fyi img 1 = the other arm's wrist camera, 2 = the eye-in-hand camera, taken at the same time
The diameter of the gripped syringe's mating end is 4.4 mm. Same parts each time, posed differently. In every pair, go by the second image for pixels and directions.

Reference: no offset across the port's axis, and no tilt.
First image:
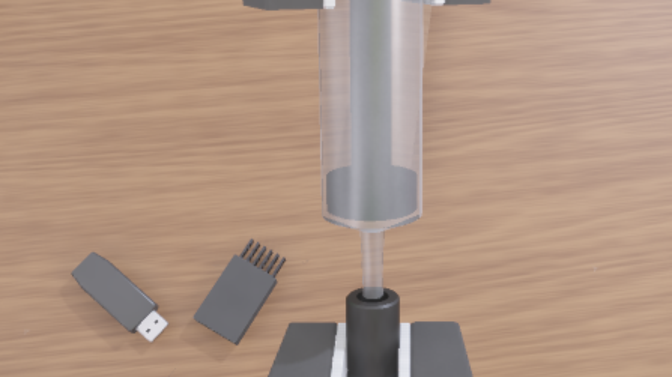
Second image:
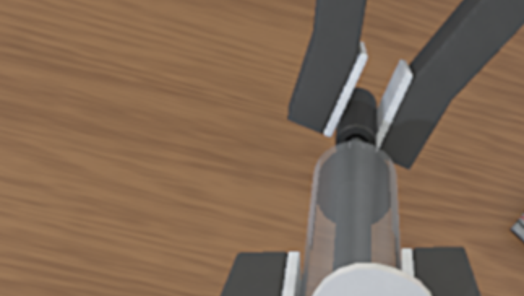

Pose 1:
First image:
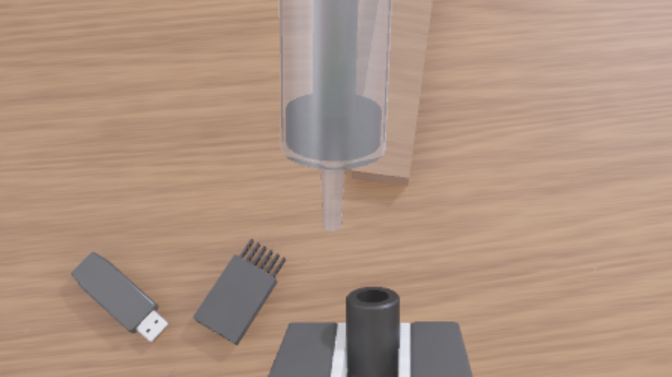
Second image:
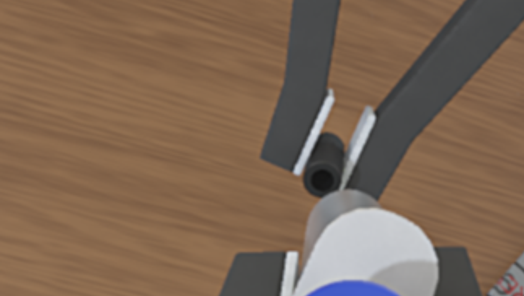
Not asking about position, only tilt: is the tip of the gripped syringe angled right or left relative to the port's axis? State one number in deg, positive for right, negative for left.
-0.9

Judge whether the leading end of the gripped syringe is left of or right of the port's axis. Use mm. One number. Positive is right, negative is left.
6.9

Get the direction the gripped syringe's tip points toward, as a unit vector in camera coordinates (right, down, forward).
[-0.03, -0.04, 1.00]

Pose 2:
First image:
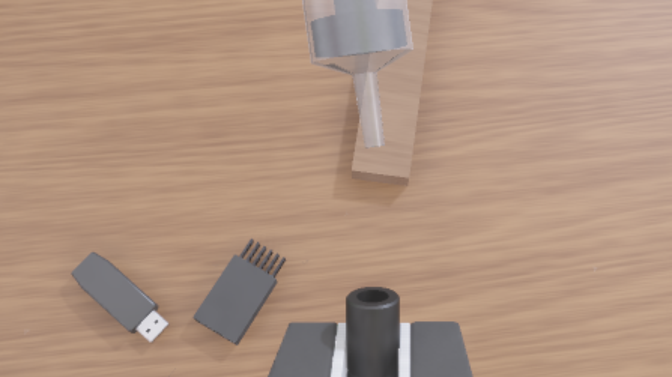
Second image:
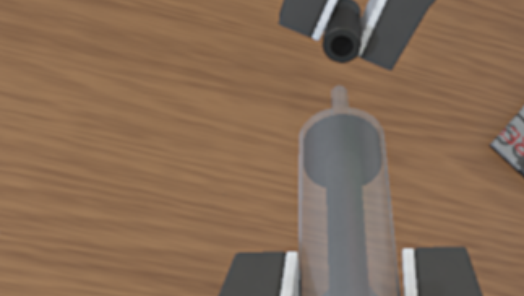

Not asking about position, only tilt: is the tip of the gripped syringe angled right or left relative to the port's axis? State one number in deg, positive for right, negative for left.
-3.5

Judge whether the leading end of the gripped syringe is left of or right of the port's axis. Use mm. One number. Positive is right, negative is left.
-0.1

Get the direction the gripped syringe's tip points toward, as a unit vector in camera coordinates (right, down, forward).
[-0.05, -0.60, 0.80]

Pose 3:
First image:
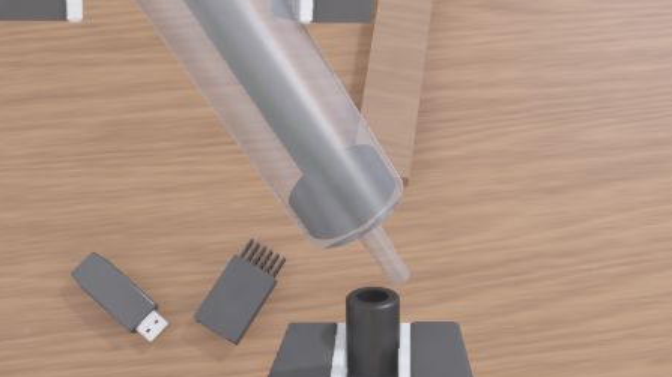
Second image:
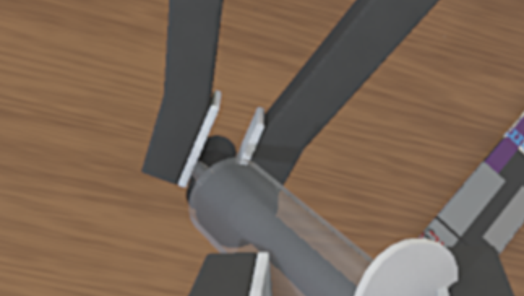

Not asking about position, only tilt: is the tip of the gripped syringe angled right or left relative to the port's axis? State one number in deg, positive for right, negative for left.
-30.1

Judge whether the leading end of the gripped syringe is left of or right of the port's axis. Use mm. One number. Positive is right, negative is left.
-3.7

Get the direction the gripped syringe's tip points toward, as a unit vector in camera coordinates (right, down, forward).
[-0.56, -0.28, 0.78]
